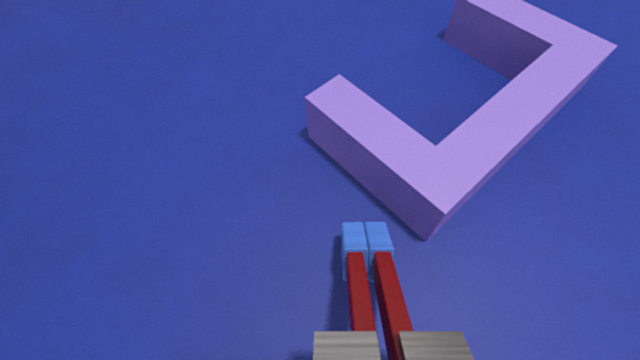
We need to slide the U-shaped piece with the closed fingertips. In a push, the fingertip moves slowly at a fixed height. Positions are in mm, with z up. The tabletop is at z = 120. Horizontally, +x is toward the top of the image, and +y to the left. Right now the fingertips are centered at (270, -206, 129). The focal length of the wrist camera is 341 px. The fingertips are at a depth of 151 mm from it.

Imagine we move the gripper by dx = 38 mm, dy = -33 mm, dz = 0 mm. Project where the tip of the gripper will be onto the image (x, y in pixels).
(425, 165)

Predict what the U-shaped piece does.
It slides along with almost no turn.
